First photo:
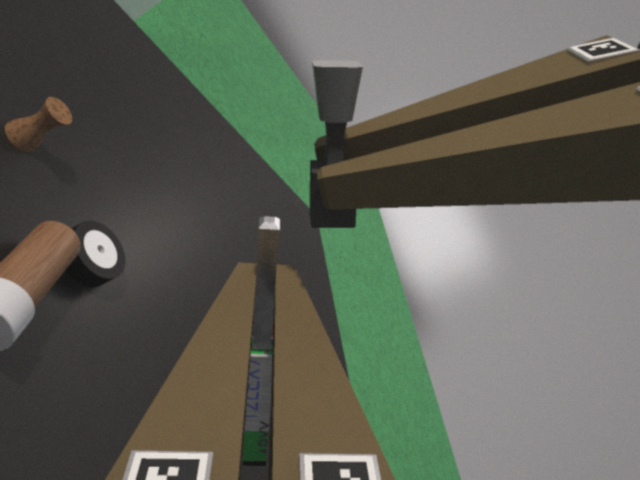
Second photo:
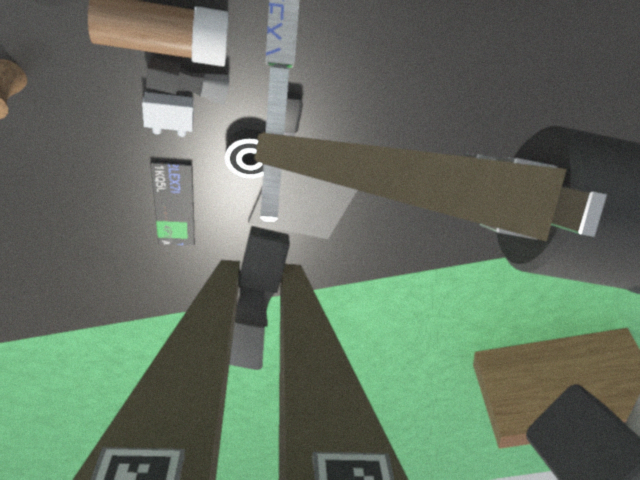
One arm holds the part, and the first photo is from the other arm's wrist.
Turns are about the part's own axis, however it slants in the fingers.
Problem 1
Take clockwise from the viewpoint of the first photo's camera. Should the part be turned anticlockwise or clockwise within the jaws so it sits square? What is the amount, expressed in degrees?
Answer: 0°
